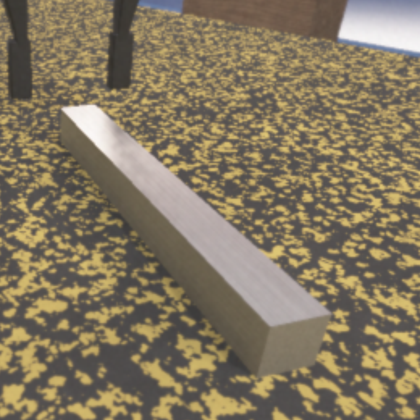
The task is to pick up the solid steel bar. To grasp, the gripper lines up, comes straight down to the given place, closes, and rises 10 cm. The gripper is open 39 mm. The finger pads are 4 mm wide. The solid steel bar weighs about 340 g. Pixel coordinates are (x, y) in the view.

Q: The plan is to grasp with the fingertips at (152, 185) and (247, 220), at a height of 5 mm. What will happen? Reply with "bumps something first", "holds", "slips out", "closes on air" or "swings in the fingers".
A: bumps something first
